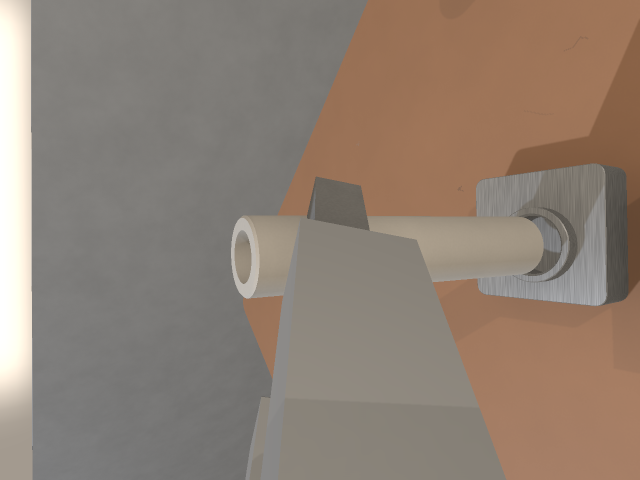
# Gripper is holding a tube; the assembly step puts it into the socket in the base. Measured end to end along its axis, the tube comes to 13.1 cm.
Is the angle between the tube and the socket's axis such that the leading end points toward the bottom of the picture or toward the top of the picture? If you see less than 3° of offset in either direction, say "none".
none
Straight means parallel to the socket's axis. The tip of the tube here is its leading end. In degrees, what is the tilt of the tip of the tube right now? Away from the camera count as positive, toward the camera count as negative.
-6.3°
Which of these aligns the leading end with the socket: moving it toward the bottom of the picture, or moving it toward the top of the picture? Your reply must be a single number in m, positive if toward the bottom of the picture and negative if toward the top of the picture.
0.000
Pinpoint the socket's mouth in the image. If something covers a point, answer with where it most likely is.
(530, 244)
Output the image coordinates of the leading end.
(517, 245)
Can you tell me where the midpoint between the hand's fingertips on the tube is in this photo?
(320, 251)
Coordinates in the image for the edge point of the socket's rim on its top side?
(528, 215)
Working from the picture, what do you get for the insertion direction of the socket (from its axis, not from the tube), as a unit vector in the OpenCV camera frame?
[0.82, -0.02, 0.57]
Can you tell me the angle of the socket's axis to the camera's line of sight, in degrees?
30.0°
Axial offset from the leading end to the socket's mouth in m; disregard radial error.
0.011 m
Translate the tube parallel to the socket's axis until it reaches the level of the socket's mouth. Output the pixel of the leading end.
(530, 245)
